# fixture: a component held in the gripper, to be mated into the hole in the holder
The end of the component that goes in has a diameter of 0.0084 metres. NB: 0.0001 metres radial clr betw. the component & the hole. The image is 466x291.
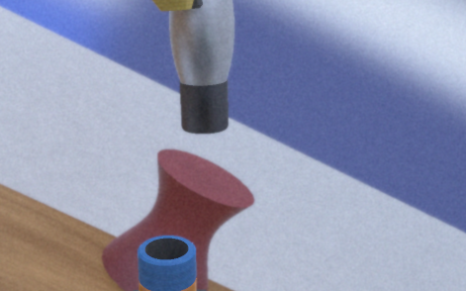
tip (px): (205, 127)
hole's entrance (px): (166, 248)
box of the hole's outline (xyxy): [145, 238, 188, 259]
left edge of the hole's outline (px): (144, 248)
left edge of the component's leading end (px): (182, 128)
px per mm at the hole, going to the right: 5.1
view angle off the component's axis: 74 degrees
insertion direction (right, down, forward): [0.00, 0.93, 0.38]
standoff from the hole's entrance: 26.3 mm
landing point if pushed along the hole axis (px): (204, 256)
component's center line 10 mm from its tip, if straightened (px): (205, 72)
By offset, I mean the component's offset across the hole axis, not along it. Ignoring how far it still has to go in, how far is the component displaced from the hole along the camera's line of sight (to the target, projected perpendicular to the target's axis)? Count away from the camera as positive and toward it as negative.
-3.2 mm
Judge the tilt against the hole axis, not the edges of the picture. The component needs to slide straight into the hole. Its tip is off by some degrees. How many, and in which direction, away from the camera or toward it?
3 degrees, toward the camera.
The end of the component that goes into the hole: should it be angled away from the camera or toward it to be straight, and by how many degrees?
Away from the camera, 3°
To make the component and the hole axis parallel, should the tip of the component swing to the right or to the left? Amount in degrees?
2 degrees left
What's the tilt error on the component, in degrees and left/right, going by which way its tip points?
2° right
